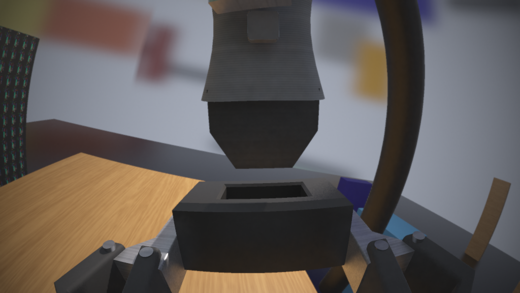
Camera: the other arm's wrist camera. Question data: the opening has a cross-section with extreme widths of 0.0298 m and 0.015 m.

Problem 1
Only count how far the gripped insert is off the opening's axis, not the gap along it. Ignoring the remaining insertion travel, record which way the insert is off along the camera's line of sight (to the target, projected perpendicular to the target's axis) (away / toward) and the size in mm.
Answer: Toward, 6.5 mm
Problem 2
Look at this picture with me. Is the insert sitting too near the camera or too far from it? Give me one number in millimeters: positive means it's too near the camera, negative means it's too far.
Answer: +6.5 mm
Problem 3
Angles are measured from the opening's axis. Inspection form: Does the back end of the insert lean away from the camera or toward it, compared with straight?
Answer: The back end leans 12.2° toward the camera.
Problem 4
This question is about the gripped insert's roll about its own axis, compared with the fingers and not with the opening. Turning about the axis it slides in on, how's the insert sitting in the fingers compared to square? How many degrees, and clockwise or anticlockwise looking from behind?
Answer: 10.6 degrees anticlockwise
